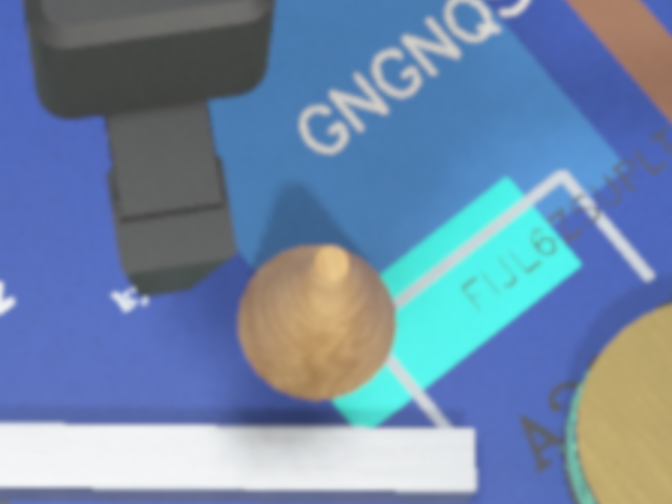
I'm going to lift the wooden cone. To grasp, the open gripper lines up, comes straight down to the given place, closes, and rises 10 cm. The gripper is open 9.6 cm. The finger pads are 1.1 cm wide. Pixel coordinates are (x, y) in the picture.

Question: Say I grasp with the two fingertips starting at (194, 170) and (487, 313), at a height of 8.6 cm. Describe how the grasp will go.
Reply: The fingers miss it, and close on air.
